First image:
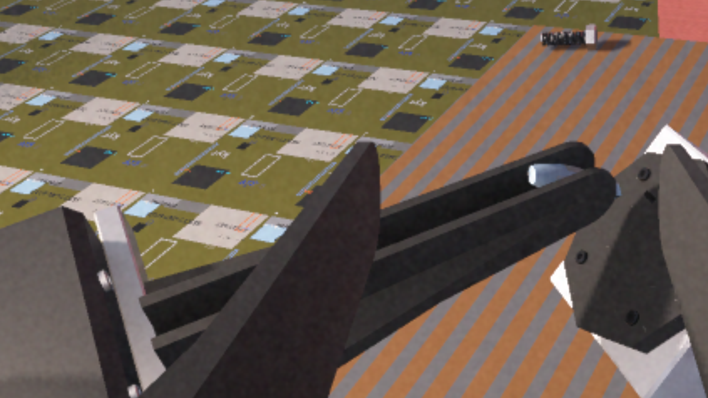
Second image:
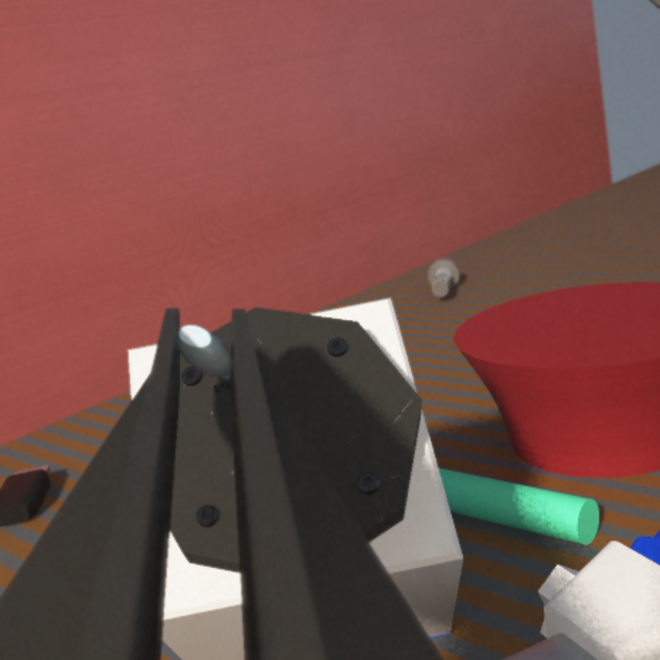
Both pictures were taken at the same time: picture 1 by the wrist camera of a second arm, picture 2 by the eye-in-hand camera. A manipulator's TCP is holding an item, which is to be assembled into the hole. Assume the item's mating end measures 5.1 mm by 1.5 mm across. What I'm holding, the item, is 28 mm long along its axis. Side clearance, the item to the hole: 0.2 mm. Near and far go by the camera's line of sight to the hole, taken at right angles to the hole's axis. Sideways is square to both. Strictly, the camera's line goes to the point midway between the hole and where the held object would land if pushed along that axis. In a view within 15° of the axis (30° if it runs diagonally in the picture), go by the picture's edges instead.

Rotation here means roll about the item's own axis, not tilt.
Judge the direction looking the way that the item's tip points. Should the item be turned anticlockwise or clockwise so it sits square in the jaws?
anticlockwise
